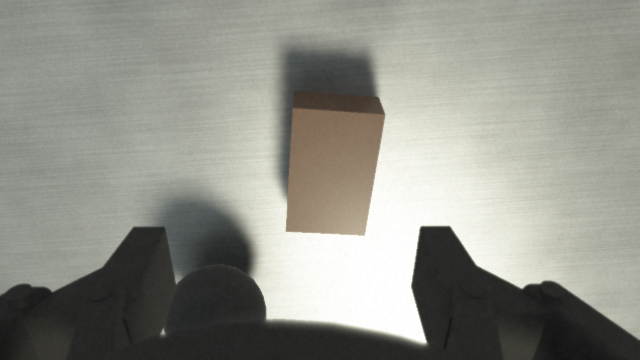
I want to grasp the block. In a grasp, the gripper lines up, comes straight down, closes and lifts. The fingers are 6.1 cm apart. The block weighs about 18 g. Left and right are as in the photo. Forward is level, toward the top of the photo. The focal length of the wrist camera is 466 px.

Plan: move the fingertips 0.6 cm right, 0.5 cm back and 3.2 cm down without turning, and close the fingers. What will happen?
The fingers miss it, and close on air.
